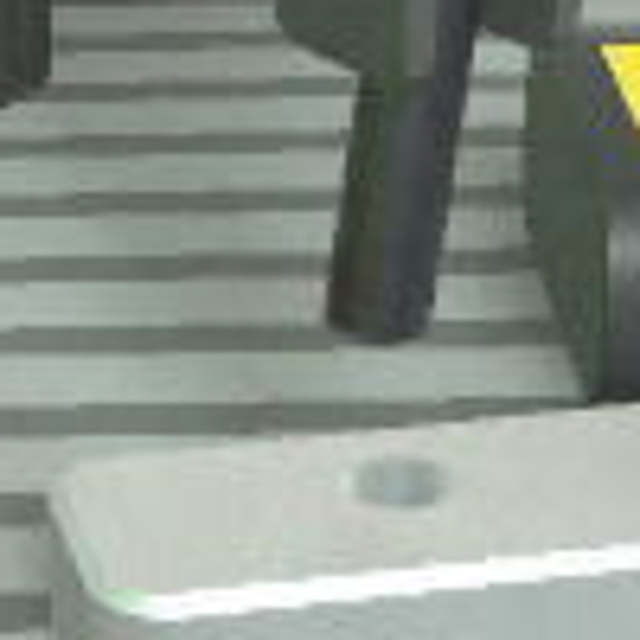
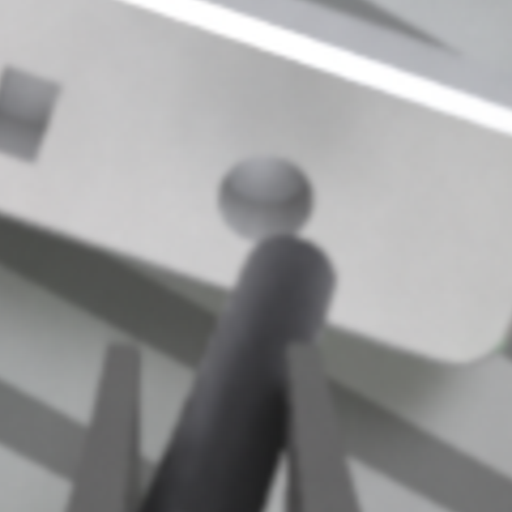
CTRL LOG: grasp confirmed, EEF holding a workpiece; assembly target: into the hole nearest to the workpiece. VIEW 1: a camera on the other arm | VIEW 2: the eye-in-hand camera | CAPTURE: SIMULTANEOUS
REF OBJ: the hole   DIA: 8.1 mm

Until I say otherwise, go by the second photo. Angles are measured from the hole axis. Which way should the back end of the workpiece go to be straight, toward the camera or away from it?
Toward the camera, by 2.6°.
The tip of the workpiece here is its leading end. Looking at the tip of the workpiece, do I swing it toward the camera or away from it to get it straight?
Away
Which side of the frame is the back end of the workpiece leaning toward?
Left
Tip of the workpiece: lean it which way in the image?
Left
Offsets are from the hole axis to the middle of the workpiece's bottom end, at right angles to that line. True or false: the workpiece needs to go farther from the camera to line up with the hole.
False
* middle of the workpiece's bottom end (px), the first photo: (373, 338)
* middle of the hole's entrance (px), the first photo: (400, 482)
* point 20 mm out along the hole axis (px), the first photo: (409, 216)
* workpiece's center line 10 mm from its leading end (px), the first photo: (395, 196)
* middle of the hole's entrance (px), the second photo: (265, 199)
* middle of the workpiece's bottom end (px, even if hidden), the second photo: (291, 270)
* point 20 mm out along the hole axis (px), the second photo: (261, 316)
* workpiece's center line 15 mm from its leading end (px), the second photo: (252, 376)
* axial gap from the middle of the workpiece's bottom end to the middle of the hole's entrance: 11.3 mm
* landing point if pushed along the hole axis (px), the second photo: (292, 208)
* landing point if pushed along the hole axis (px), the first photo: (369, 486)
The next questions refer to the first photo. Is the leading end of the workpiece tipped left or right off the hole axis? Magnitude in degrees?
6.7° left
